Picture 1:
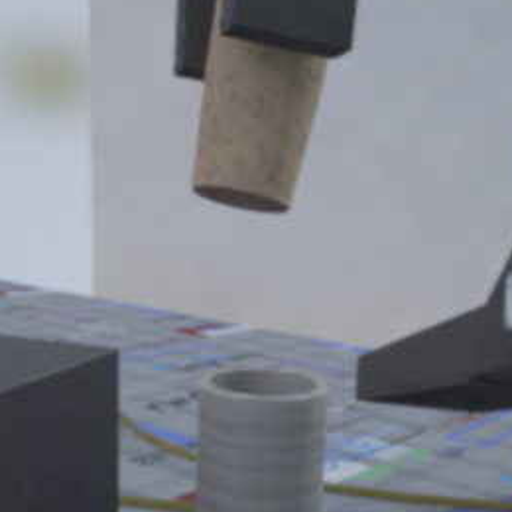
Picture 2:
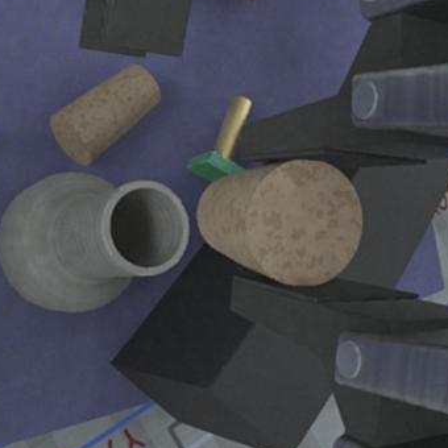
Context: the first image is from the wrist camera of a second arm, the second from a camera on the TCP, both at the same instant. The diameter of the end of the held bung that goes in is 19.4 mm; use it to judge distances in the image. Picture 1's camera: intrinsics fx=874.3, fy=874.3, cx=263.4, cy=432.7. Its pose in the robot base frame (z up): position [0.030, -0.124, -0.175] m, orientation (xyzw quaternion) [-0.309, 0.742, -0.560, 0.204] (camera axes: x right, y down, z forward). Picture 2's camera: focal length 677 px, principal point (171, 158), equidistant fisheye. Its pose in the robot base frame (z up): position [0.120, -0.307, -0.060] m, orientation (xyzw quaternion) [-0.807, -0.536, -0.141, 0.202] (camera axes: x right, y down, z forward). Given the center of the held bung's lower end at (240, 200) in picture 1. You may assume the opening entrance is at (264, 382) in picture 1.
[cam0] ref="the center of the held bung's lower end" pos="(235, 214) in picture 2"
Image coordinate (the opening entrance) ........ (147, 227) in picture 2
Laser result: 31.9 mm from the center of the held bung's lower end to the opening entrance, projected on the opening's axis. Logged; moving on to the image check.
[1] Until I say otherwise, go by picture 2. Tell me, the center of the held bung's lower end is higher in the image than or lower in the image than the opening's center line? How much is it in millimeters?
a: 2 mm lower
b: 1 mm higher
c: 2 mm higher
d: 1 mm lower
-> d

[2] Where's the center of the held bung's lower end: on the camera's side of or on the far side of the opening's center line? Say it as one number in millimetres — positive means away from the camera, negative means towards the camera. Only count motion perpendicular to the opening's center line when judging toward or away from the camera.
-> 6

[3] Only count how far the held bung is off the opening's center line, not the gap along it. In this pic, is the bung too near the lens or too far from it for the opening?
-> Too far

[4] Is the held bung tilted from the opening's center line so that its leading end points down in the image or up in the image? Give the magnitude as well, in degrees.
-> 6 deg up

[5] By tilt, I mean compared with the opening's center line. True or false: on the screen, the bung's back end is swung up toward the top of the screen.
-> False

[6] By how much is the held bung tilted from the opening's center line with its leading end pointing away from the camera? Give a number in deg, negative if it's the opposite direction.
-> 15

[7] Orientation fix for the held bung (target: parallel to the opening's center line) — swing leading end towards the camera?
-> Yes
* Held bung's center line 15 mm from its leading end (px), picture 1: (257, 110)
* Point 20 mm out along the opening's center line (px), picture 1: (269, 271)
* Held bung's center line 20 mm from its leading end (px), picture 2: (270, 218)
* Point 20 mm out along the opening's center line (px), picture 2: (184, 219)
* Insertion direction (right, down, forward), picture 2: [-0.44, 0.18, 0.88]
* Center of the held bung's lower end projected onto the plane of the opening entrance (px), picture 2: (168, 227)
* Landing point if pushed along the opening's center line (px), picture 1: (234, 383)

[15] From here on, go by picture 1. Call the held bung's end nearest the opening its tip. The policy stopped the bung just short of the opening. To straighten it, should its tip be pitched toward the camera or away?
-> Its tip should be pitched away from the camera.

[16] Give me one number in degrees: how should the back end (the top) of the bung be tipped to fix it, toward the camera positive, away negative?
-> +13°
